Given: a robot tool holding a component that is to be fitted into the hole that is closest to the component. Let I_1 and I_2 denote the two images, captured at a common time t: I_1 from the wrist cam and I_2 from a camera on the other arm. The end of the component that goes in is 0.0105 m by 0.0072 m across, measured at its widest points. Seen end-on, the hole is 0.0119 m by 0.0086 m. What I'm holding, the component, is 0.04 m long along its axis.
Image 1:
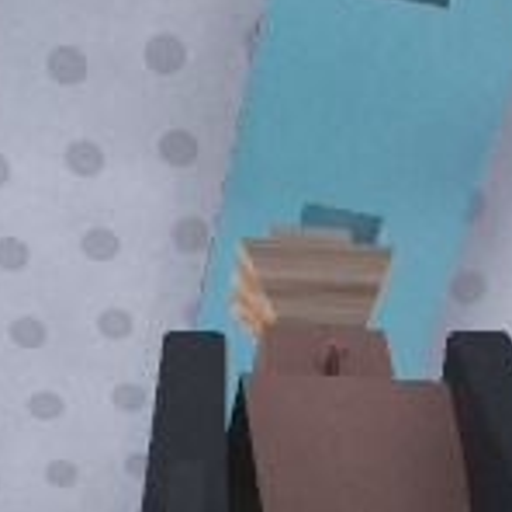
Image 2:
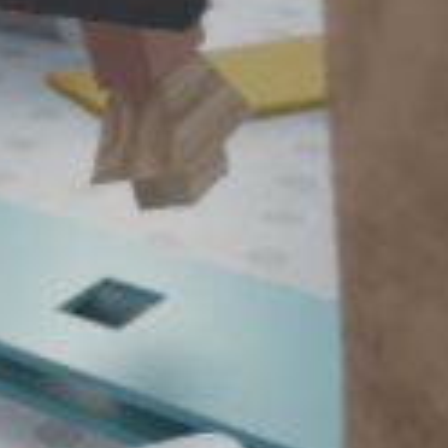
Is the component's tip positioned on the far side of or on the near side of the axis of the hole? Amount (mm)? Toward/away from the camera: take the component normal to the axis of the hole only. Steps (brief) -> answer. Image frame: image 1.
Image 1: tip at (302, 244), hole at (338, 237)
Image 2: tip at (185, 191), hole at (111, 302)
Let g be the gap along the axis, d the offset away from image 1's camera, and s the offset to the right in image 1
s ≈ -4.9 mm
In image 1 it looks -0.5 mm out along the axis: 0.44 g + 0.9 d + 0.04 s = -0.5
In image 2 it looks 13.9 mm out along the axis: 0.9 g + 0.01 d - 0.45 s = 13.9
Solving: g = 13.1 mm, d = -6.7 mm
=> 6.7 mm to the near side
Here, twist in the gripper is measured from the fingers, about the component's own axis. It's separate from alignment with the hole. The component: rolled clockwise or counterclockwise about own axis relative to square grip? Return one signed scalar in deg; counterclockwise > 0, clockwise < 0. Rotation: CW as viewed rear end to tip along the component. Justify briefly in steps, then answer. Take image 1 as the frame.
Across its tip, its midline runs from (264, 242) to (340, 247)
Square in the fingers, that would run from (264, 245) to (341, 243)
So it's rolled about 7° clockwise
=> -7
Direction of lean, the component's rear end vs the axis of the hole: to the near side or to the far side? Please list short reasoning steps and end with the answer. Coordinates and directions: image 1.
Tip at (302, 244)
30 mm back along its center line: (333, 462)
If it were straight, that would be at (332, 384)
The difference has a component of 90.1 px to the far side
At about 8.53 px/mm, that's 90.1 / 8.53 = 10.6 mm
Its rear end leans asin(10.6 / 30) = 21° that way, so its tip points to the near side
=> Far side
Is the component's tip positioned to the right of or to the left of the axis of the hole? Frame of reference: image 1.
Left
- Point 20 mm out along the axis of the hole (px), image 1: (360, 307)
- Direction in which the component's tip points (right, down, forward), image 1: [-0.03, -0.67, 0.74]
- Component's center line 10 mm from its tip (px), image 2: (165, 113)
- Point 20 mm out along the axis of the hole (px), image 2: (131, 148)
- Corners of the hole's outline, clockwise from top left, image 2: (54, 309), (107, 276), (168, 296), (117, 330)
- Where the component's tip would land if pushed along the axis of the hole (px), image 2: (170, 290)
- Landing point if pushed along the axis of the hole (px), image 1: (294, 204)
